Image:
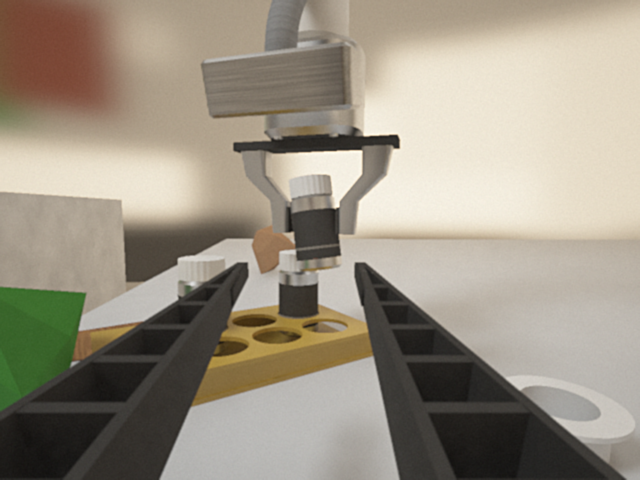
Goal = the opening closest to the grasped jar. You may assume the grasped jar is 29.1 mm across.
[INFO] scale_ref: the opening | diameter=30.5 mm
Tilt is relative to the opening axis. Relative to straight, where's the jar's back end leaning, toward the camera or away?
It's leaning away from the camera.

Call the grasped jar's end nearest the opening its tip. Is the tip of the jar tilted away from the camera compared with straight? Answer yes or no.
no

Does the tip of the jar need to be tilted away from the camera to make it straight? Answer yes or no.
yes

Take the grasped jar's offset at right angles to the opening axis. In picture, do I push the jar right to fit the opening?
Yes

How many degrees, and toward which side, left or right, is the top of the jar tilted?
7 degrees, left

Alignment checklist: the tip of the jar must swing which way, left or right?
left
